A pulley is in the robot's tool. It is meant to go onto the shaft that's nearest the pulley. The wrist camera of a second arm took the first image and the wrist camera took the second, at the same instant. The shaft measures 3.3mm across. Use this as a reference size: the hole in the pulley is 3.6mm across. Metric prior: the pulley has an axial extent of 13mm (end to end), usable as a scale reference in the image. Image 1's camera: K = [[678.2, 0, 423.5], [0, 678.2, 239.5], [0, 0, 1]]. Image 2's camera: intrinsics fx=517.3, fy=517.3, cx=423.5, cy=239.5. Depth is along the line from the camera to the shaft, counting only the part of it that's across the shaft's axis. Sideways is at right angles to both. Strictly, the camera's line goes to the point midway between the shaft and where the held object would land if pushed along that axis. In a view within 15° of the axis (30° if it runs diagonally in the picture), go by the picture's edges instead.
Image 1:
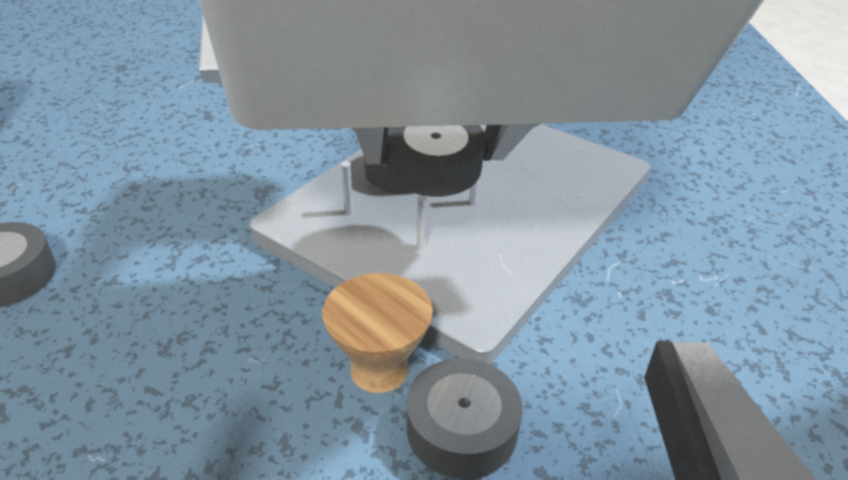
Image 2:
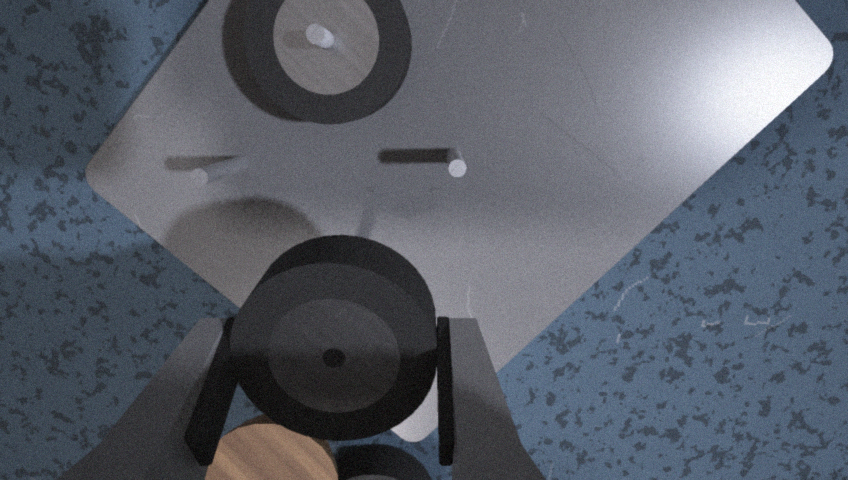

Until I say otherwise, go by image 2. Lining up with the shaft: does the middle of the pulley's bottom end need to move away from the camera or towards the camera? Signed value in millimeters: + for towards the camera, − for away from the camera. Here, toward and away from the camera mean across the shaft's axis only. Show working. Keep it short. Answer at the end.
Image 2: leading end at (345, 317), shaft at (337, 294)
Image 1: leading end at (433, 167), shaft at (422, 198)
Let g be the gap along the axis, d the offset away from image 2's camera, and s the offset to the right in image 2
s ≈ 3.1 mm
In image 2 it looks 3.1 mm out along the axis: 0.41 g + 0.91 d - 0.03 s = 3.1
In image 1 it looks 10.3 mm out along the axis: 0.81 g - 0.56 d - 0.18 s = 10.3
Solving: g = 12.1 mm, d = -1.9 mm
Answer: -1.9

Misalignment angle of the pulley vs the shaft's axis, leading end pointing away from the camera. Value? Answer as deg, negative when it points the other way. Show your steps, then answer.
Leading end at (345, 317)
10 mm back along its center line: (336, 348)
If it were straight, that would be at (335, 343)
The difference has a component of 4.1 px away from the camera
At about 5.7 px/mm, that's 4.1 / 5.7 = 0.7 mm
Its tail end leans asin(0.7 / 10) = 4° that way, so its leading end points towards the camera
Answer: -4
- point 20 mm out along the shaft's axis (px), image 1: (423, 147)
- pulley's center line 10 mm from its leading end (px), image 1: (435, 142)
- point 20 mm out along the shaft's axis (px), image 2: (315, 339)
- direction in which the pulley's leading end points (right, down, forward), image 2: [0.00, -0.35, 0.94]
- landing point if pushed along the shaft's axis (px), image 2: (355, 292)
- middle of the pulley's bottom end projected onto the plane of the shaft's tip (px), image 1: (432, 196)

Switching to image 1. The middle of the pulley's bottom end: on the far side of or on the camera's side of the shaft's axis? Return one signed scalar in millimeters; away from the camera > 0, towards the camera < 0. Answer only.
0.8
